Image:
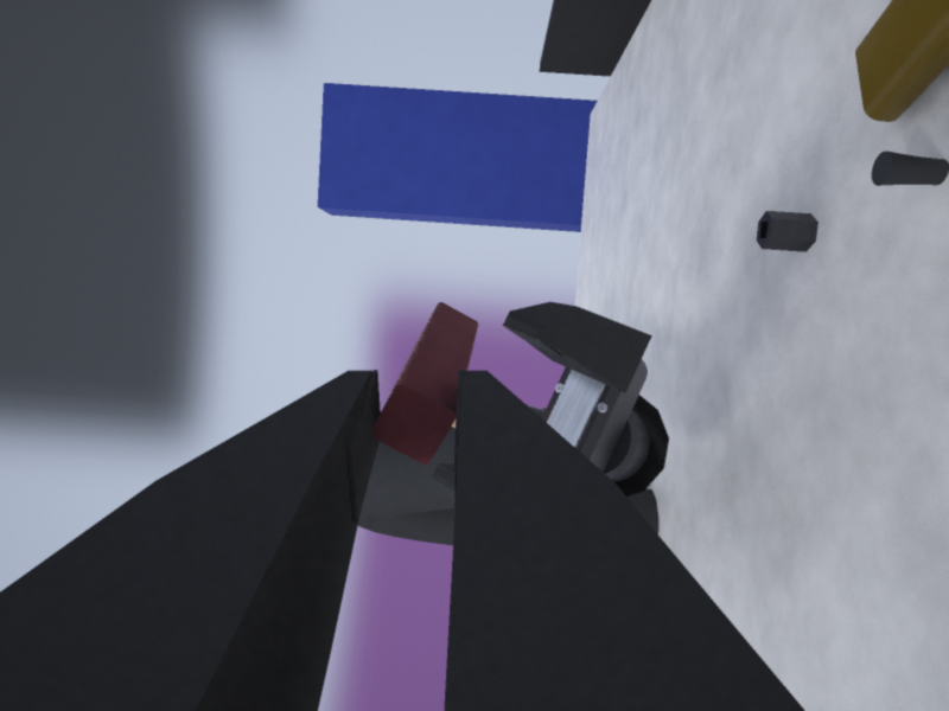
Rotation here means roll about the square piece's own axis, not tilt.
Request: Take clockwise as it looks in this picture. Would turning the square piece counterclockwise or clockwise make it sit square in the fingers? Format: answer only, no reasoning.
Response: Counterclockwise

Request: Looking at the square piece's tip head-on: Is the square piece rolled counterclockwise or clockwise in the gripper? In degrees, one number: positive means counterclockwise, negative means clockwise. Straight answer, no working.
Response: 29

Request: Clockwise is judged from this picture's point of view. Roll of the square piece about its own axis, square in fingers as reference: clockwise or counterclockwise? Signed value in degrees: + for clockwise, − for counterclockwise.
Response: 29

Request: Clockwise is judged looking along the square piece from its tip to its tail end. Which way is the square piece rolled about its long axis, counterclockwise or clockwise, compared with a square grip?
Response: Counterclockwise
